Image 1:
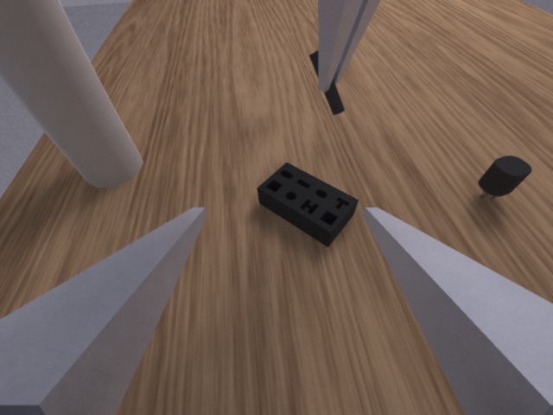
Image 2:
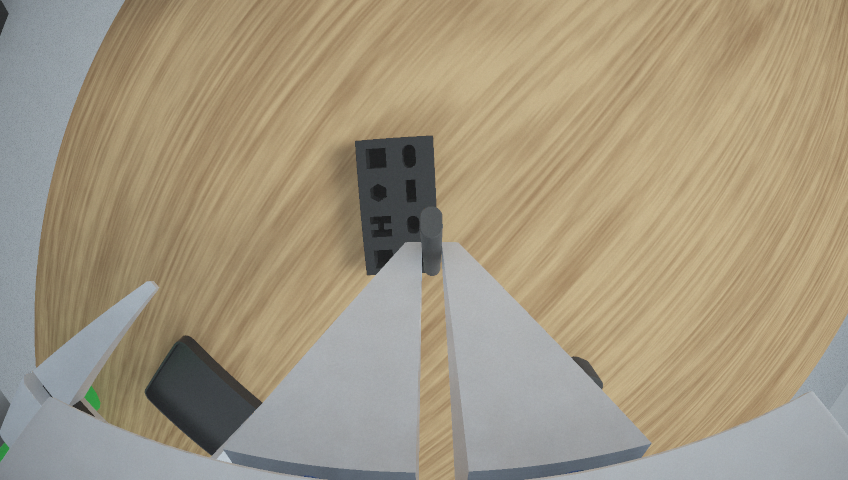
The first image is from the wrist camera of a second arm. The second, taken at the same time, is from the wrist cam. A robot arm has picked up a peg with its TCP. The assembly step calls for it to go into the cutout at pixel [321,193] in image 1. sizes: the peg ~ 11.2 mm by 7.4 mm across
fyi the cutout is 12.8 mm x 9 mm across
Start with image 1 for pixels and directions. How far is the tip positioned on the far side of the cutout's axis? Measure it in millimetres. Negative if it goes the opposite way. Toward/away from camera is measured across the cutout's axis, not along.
11.1
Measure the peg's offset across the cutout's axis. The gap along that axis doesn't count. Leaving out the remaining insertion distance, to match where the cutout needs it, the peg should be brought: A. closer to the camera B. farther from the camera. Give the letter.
A
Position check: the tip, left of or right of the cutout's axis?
right
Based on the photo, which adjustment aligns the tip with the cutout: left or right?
left
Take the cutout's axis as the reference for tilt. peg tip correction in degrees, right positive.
-31
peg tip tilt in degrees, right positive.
31
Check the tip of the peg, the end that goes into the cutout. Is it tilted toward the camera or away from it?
Toward the camera
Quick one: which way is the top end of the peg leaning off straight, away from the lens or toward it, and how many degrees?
Away from the lens, 18°
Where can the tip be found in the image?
(338,112)
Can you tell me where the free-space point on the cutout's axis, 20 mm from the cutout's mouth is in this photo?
(323,180)
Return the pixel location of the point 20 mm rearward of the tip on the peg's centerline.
(329,89)
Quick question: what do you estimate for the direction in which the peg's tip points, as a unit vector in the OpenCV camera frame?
[0.46, 0.78, 0.42]
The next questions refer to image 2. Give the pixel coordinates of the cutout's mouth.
(413,225)
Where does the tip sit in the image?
(432,264)
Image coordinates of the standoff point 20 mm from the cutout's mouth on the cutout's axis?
(412,231)
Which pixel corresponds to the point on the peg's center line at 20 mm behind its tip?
(431,250)
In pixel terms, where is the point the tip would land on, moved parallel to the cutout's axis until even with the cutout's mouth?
(429,222)
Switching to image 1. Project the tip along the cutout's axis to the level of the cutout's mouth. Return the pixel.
(326,186)
